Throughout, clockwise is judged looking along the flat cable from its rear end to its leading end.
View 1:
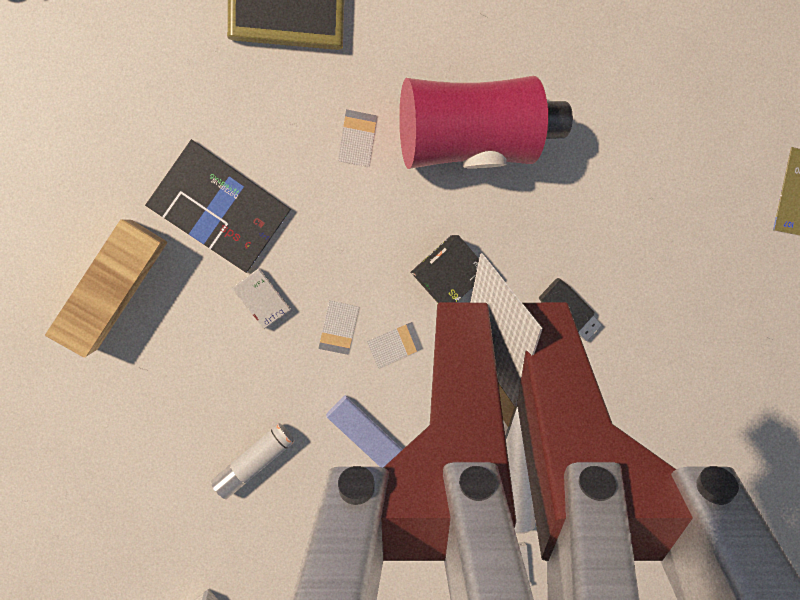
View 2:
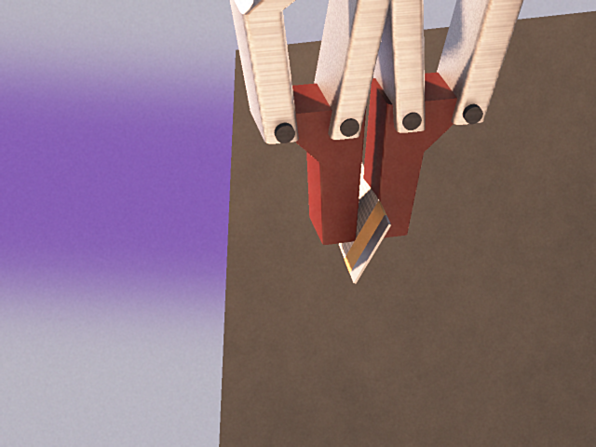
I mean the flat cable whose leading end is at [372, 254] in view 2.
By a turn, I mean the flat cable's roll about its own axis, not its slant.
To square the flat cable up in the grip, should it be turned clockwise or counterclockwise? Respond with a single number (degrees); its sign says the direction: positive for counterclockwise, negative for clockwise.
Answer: -24
